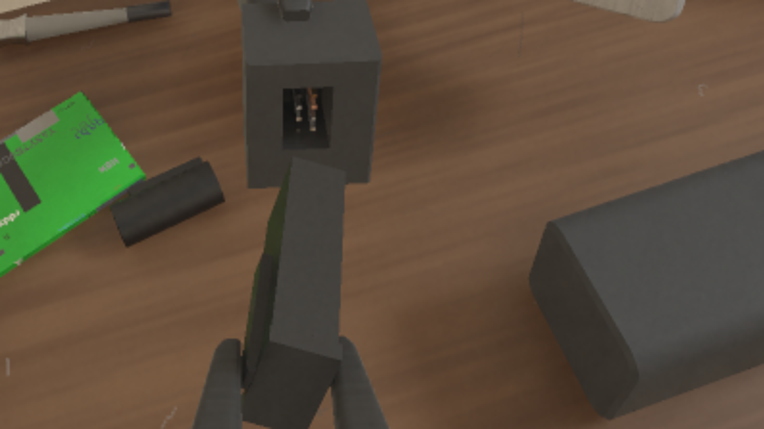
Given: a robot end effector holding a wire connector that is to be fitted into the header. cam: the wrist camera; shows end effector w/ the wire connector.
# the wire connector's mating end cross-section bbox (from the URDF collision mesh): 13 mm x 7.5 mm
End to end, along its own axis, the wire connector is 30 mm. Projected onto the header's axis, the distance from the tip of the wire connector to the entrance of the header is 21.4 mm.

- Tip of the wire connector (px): (305, 195)
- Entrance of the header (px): (307, 119)
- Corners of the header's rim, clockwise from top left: (283, 88), (333, 86), (330, 148), (282, 150)
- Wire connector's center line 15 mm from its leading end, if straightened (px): (318, 287)
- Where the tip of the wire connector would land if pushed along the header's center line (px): (291, 94)
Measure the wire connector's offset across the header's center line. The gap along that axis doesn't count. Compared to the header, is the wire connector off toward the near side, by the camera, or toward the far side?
Toward the near side, 6 mm.
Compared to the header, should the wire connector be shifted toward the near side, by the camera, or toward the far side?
Toward the far side, 6 mm.
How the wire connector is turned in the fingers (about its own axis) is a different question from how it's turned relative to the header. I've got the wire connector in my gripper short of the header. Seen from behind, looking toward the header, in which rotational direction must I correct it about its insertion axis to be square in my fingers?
Counter-clockwise
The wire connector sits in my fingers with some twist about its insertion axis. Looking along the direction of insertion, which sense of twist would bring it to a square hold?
Counterclockwise
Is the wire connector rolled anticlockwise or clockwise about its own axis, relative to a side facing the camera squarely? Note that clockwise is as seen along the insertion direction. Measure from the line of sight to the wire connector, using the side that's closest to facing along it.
Clockwise
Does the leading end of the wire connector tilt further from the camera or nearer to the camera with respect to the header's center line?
Further
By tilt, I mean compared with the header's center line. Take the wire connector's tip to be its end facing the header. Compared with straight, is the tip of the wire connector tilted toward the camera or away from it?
The tip is tilted 5° away from the camera.
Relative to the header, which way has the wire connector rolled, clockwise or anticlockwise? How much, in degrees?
15 degrees clockwise
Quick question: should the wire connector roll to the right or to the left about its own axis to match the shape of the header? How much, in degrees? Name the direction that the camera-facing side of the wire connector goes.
15 degrees left
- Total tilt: 11 degrees
